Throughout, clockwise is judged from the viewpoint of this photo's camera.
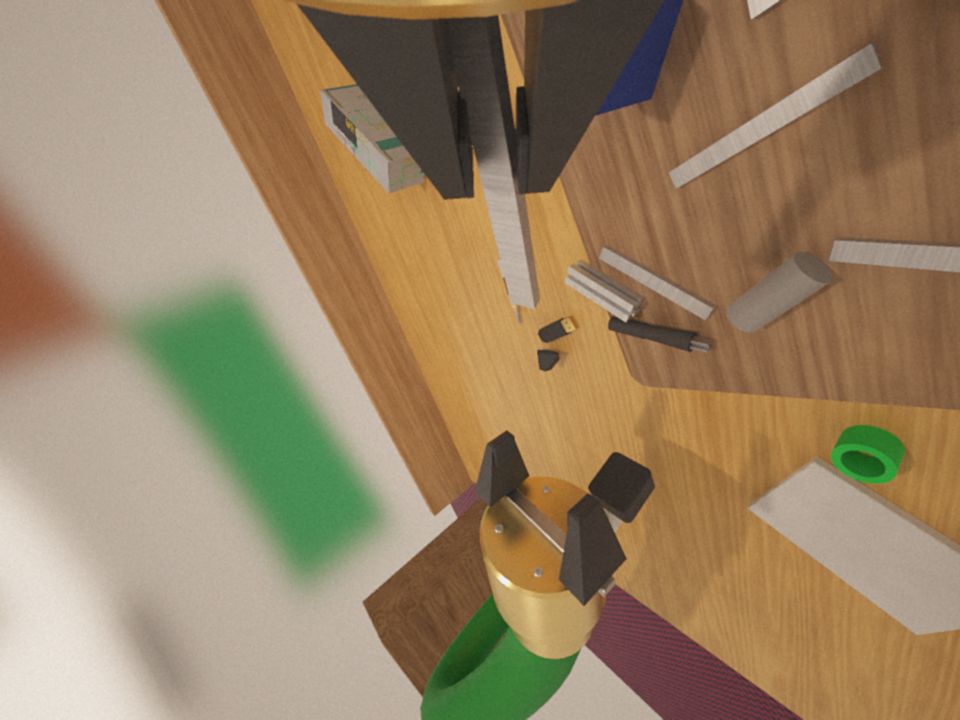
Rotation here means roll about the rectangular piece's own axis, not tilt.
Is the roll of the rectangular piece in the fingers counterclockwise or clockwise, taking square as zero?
clockwise
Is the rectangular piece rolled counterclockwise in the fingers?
no
